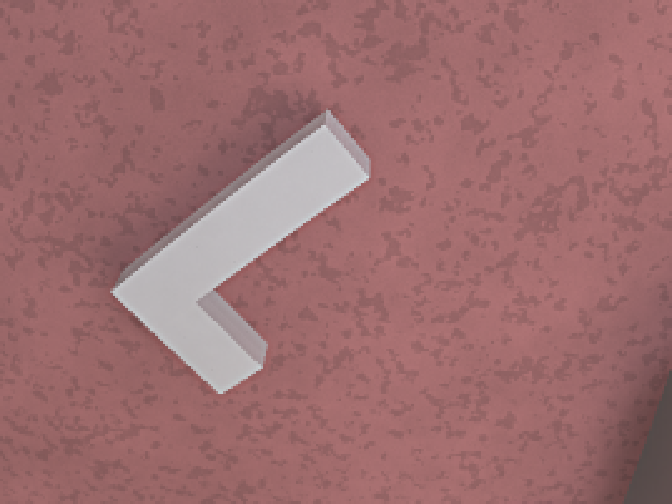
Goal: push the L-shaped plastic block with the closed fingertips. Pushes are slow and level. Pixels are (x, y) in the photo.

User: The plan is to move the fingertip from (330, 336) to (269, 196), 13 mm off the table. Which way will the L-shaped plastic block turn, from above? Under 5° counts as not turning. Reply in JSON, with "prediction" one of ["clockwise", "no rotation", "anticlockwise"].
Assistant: {"prediction": "anticlockwise"}
